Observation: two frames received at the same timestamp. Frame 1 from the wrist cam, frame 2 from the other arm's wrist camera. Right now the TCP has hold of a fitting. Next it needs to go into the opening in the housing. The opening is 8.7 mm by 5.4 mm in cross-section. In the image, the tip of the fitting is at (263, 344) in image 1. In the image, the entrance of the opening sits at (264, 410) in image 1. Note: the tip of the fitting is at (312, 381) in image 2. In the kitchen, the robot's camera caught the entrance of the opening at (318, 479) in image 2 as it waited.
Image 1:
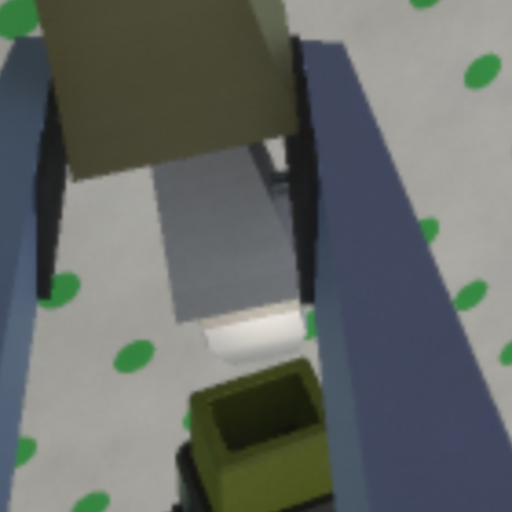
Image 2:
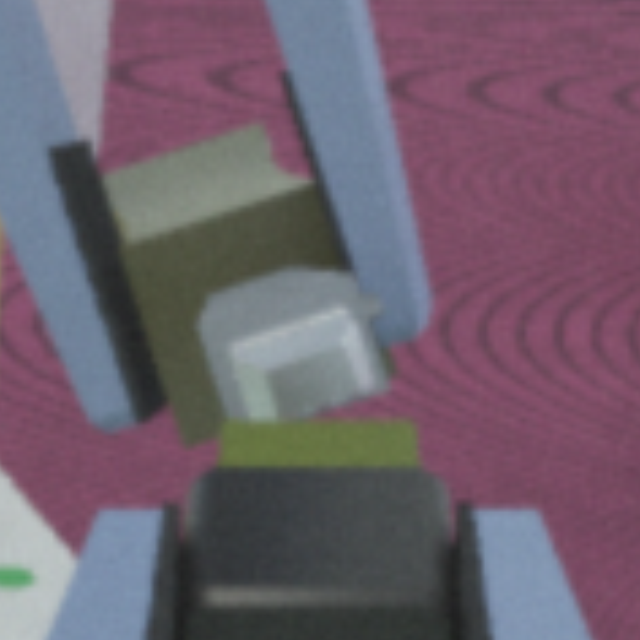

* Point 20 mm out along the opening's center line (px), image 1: (262, 266)
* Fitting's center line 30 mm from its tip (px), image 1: (174, 57)
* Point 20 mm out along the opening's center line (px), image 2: (318, 346)
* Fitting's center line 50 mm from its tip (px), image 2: (226, 266)
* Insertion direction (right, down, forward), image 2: [0.00, 0.32, -0.95]
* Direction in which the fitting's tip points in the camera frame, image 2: [0.15, 0.10, -0.98]
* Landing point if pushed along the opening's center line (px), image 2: (311, 460)
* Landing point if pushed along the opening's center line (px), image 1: (264, 424)
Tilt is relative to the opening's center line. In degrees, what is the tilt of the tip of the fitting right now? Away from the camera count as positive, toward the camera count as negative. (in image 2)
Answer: -13.0°
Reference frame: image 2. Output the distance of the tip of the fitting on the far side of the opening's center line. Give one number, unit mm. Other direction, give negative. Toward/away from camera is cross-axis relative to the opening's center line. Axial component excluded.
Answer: -1.2
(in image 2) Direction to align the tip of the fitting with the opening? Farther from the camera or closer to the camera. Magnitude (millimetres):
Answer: Farther, 1.2 mm
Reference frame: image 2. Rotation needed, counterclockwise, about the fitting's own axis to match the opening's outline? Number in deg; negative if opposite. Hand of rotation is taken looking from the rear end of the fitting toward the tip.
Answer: 16.7
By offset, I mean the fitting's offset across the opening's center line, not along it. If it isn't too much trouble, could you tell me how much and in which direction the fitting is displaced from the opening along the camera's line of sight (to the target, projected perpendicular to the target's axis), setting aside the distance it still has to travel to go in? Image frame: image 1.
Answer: 1.3 mm toward the camera
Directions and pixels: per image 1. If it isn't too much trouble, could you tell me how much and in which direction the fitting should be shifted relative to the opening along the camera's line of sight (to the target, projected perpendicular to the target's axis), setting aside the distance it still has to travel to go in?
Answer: 1.3 mm away from the camera
